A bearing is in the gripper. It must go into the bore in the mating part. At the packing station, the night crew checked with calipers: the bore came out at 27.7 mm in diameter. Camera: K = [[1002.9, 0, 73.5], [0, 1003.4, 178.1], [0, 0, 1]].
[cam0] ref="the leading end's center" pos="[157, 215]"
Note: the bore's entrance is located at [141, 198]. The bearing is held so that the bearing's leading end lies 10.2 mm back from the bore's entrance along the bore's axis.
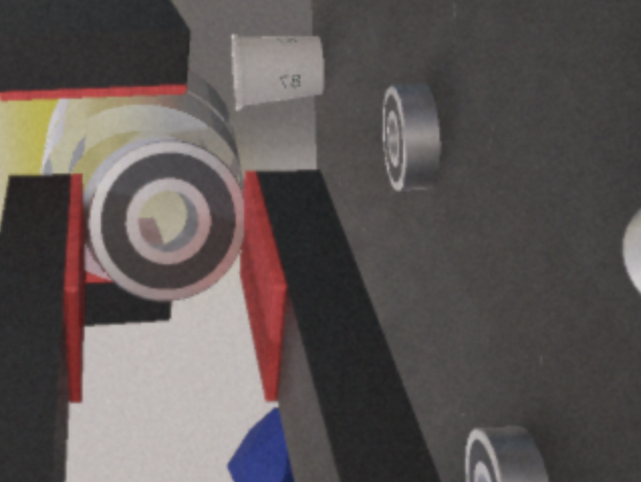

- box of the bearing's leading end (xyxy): [81, 137, 232, 291]
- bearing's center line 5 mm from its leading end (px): [164, 218]
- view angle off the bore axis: 30°
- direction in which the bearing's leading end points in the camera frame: [-0.14, -0.09, 0.99]
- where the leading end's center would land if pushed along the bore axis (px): [156, 186]
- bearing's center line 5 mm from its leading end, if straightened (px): [158, 230]

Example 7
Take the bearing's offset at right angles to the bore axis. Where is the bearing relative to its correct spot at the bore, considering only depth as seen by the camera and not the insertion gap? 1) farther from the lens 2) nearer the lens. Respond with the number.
2

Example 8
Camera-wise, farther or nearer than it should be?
Nearer

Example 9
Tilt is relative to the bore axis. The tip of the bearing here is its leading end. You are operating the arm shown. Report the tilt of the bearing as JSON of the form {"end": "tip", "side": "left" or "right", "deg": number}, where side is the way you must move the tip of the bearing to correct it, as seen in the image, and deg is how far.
{"end": "tip", "side": "right", "deg": 12}

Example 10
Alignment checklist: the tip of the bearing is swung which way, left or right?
left

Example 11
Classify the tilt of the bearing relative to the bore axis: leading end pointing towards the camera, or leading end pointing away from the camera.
away

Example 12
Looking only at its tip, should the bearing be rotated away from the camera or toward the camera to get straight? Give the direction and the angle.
Toward the camera, 23°
